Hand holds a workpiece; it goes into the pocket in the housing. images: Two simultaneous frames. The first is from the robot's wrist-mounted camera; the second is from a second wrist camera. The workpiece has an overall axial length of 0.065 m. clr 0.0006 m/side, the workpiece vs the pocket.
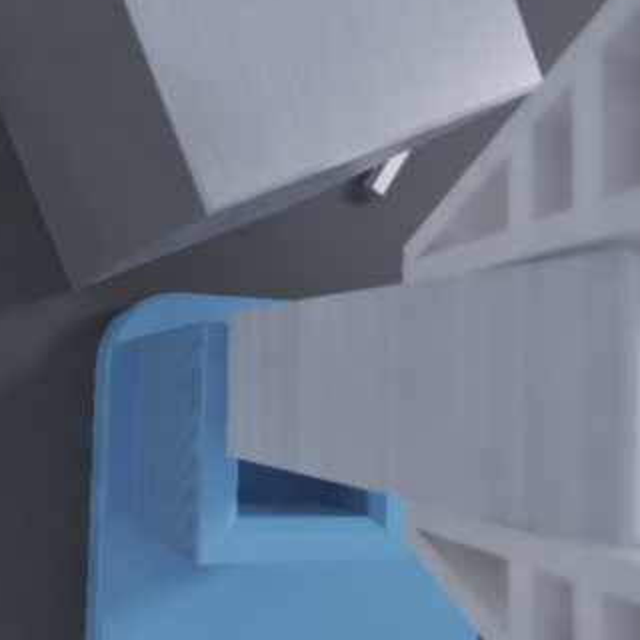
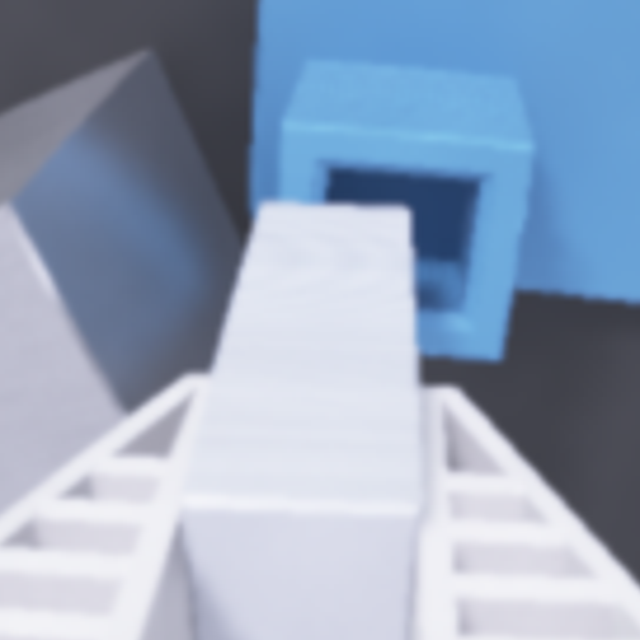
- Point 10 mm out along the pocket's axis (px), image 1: (348, 449)

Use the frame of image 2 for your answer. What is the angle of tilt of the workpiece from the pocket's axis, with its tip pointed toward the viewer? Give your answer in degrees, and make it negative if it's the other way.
-1.5
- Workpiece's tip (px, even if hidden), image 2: (333, 269)
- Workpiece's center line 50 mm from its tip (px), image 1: (571, 394)
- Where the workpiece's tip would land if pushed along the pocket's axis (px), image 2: (333, 267)
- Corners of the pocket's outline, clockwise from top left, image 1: (246, 368), (379, 374), (375, 518), (241, 519)
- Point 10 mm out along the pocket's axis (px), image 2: (395, 281)

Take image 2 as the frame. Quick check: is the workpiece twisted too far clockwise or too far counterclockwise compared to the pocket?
counterclockwise

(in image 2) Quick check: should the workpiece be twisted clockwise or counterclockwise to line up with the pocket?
clockwise
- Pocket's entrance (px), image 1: (312, 445)

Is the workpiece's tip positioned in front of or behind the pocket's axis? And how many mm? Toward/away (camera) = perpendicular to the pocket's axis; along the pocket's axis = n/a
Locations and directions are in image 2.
Behind, 3.9 mm

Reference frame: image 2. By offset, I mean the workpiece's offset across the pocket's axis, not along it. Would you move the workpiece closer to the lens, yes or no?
Yes
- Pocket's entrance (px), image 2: (397, 248)
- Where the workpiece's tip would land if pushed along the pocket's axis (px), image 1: (289, 384)
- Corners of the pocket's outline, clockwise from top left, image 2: (326, 171), (482, 185), (463, 320), (317, 308)

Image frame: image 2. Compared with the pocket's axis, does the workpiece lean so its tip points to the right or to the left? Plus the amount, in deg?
Left, 1.4°

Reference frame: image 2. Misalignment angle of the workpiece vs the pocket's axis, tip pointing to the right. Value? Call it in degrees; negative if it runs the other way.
-1.4
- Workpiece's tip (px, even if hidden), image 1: (291, 384)
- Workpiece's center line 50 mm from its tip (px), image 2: (310, 489)
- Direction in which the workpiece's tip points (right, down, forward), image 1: [-0.31, 0.00, 0.95]
